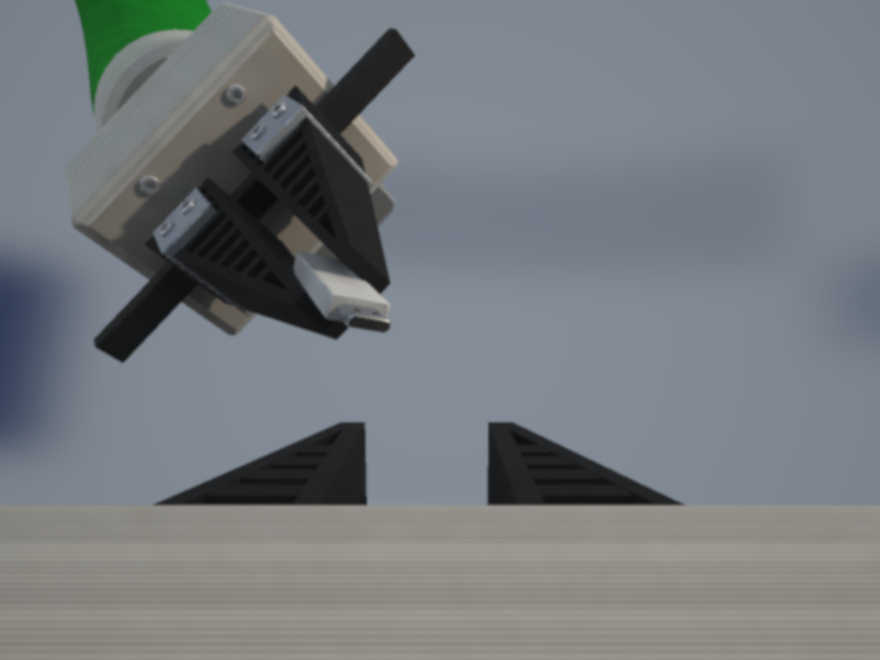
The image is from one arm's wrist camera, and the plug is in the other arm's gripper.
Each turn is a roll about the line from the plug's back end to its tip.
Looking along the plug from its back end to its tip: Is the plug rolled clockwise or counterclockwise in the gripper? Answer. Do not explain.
clockwise
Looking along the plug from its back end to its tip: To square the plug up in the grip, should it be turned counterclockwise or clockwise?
counterclockwise
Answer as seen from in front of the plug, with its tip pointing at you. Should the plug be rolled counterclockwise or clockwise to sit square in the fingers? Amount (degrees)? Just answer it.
30° clockwise
